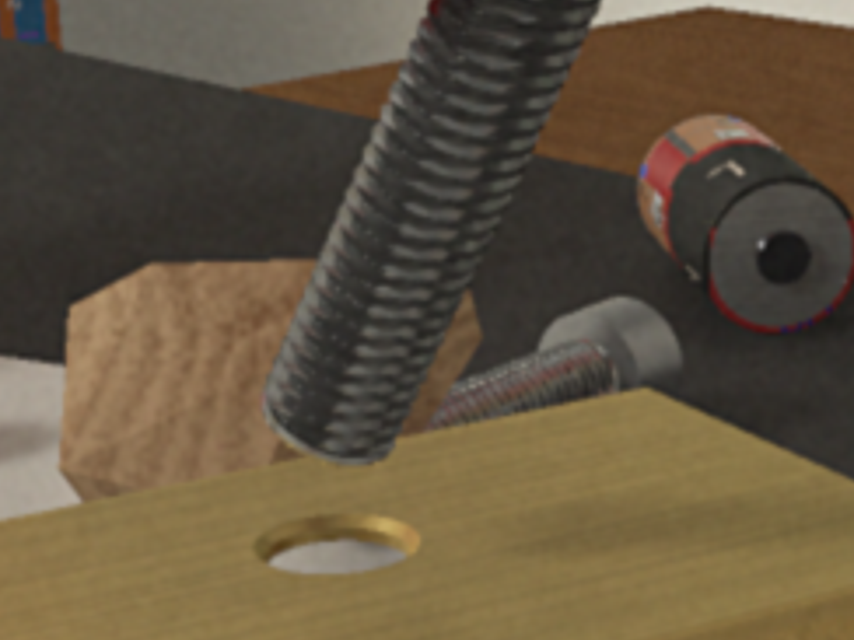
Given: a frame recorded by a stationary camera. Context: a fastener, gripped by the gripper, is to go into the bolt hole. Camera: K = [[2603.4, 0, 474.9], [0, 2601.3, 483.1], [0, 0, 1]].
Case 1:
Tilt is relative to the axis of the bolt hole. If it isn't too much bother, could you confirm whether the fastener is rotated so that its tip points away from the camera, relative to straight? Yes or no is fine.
Yes
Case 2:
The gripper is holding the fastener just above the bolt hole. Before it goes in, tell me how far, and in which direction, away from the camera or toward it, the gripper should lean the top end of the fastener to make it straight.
20 degrees, away from the camera
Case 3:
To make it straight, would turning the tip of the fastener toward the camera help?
Yes
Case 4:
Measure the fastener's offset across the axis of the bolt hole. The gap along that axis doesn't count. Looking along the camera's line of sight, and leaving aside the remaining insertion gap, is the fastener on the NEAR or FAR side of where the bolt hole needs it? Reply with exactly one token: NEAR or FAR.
NEAR
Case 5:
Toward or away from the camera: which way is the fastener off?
Toward the camera
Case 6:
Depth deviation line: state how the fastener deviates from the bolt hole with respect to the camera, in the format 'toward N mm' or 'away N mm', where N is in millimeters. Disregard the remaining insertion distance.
toward 2 mm
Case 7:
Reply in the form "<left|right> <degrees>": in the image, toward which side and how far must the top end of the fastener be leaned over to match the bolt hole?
left 22
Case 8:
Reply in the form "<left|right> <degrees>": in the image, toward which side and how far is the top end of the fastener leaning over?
right 22
